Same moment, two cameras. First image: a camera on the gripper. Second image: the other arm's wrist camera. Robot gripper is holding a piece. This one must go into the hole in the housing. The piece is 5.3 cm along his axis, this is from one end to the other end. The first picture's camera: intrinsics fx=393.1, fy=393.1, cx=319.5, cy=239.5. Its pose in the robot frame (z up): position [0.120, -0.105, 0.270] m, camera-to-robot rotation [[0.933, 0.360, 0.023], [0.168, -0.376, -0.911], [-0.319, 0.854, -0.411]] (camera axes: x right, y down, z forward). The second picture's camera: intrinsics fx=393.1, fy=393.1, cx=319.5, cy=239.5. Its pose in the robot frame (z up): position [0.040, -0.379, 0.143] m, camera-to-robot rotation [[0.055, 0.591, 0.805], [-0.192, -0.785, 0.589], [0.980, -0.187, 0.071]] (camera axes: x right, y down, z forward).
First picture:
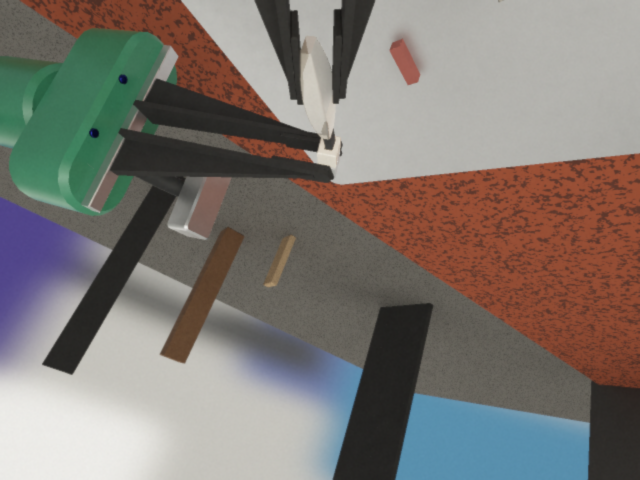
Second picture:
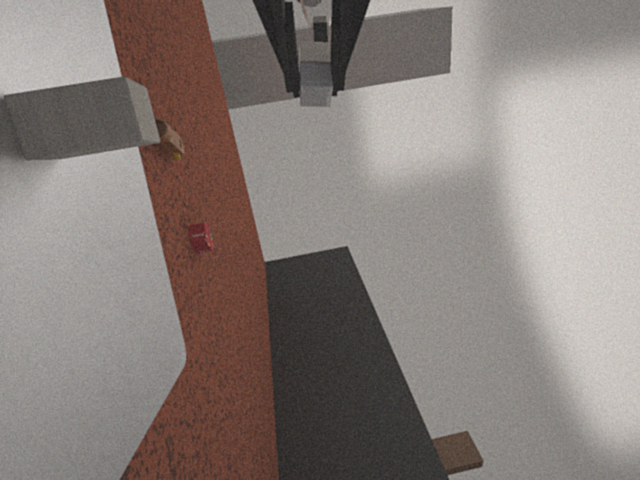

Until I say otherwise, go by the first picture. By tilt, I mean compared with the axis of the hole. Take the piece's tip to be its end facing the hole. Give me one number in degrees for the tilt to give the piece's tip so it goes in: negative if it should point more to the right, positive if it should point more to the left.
+8°
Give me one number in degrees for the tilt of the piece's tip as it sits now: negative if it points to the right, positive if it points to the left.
-8°
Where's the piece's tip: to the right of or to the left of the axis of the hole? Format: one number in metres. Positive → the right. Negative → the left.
0.001
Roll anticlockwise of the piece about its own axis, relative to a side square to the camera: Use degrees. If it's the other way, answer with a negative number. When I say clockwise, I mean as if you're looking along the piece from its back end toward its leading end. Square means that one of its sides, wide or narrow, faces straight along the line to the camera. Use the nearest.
-26
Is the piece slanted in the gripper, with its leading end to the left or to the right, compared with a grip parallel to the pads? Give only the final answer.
Right
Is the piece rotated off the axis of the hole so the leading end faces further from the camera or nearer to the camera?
Nearer
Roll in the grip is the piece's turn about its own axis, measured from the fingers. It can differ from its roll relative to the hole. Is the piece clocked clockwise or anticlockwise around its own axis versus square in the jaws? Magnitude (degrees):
Clockwise, 17°
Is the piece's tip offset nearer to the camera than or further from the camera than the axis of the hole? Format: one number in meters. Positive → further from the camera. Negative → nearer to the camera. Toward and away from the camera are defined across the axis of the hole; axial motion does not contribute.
-0.003
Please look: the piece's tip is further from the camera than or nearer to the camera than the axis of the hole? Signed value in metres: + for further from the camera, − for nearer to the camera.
-0.003
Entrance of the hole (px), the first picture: (329,144)
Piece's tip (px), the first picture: (330,144)
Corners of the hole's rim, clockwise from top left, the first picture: (326,139), (334,140), (331,150), (323,149)
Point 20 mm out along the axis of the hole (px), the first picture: (329,117)
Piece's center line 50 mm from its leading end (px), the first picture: (310,52)
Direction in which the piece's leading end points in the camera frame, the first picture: [0.15, 0.33, 0.93]
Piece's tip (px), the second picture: (321,45)
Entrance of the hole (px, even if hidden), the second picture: (313,52)
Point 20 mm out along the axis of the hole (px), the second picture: (311,17)
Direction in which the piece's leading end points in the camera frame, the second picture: [0.05, 0.94, -0.34]
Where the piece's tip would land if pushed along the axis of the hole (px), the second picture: (321,55)
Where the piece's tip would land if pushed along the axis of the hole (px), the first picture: (330,151)
